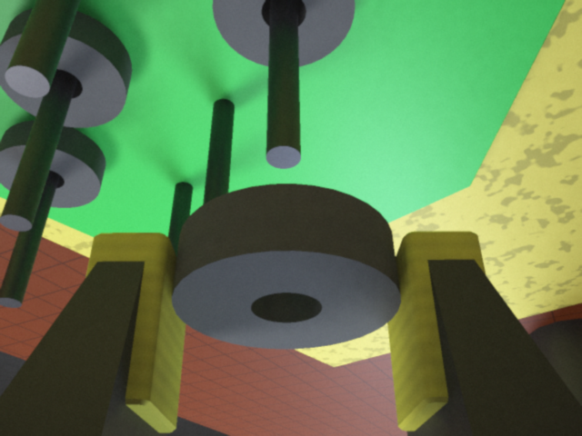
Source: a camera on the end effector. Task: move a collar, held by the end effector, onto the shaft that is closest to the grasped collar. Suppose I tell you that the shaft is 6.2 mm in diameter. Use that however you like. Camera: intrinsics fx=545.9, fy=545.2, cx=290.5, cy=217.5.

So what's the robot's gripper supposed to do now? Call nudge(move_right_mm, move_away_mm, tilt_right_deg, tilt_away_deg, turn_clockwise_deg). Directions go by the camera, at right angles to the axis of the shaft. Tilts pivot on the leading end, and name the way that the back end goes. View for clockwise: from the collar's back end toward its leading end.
nudge(-0.5, 4.5, 0, 0, 0)
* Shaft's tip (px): (283,157)
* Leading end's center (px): (286,246)
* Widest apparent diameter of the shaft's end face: 35 px
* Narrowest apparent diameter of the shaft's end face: 23 px
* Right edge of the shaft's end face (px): (301,157)
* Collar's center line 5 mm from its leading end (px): (286,276)
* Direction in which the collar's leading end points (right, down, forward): [-0.01, -0.83, 0.56]
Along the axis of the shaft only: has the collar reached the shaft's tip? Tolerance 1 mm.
No
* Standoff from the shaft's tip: 20.9 mm
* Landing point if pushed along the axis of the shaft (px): (286,140)
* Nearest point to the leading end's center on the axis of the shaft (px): (283,261)
